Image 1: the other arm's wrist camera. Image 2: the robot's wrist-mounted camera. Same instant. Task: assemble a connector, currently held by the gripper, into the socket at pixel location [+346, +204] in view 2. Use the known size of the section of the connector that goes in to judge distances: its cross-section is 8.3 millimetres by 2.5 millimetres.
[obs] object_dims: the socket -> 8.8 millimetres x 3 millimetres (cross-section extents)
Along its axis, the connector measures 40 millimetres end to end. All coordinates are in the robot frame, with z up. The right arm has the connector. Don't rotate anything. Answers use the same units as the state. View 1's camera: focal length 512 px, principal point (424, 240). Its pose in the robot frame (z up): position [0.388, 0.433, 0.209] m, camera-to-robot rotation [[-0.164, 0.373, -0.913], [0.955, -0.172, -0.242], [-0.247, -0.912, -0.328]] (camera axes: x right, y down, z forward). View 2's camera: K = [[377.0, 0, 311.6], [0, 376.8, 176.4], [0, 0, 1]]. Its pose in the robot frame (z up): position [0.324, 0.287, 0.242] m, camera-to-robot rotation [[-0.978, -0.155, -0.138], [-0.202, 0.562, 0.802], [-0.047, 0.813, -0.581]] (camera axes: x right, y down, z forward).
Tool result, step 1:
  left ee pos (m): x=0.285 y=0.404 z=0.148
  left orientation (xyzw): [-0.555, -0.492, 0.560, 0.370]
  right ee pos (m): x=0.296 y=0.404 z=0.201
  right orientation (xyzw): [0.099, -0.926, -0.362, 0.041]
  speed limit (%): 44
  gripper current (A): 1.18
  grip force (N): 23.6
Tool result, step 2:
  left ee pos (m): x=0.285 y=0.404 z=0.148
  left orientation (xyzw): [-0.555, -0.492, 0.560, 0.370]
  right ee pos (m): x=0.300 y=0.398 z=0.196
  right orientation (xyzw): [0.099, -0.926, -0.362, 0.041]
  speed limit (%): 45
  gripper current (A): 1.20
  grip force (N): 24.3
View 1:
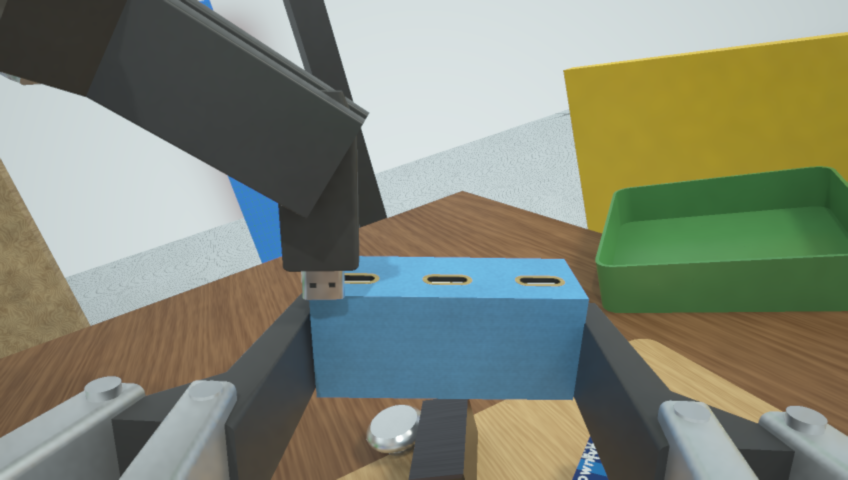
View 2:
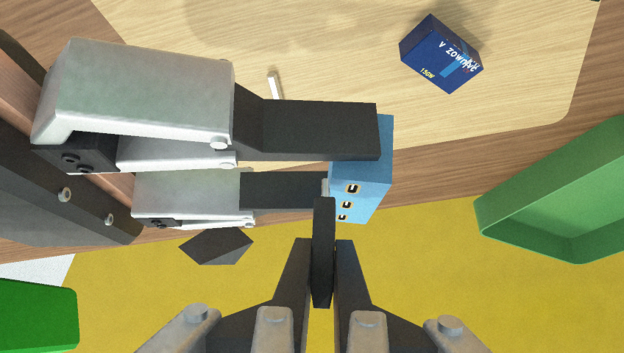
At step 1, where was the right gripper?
x=0.296 y=0.404 z=0.201

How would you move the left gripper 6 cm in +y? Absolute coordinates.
x=0.285 y=0.464 z=0.148

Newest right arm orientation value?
[0.099, -0.926, -0.362, 0.041]
